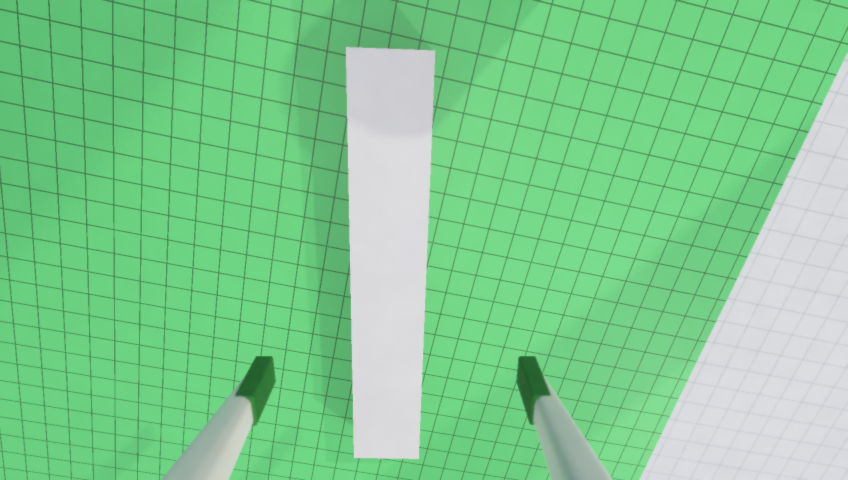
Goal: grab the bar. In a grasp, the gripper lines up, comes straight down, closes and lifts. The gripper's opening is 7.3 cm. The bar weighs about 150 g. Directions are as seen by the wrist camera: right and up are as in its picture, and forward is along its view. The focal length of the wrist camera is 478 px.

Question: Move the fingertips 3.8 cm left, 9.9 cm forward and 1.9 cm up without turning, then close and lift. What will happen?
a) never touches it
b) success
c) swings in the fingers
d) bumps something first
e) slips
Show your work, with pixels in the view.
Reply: Open fingertips: (260, 278) and (404, 278)
Their height above the table: 0.7 cm
Way in: a finger hits the bar at (405, 283).
Answer: d

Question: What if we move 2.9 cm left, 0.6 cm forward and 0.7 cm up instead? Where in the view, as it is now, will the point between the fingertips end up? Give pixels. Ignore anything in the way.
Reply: (305, 342)

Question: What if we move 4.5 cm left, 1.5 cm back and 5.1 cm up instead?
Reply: (226, 194)

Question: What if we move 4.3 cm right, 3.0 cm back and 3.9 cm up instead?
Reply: (570, 241)
